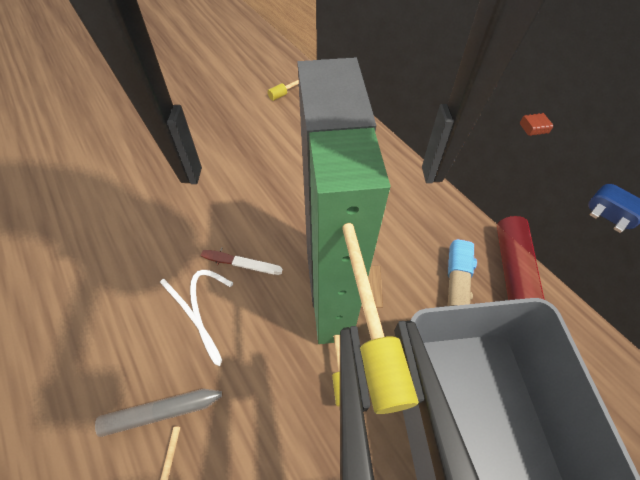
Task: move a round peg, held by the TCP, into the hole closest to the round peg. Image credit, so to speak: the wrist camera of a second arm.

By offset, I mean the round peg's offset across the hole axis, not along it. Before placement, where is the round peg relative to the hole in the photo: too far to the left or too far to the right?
It's too far to the left.
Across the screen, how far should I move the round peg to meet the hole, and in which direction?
3 mm to the right
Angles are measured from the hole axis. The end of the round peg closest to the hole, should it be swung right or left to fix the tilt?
It should be swung right.
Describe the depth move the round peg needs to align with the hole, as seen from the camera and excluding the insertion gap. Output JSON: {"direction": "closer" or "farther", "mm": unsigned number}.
{"direction": "closer", "mm": 8}
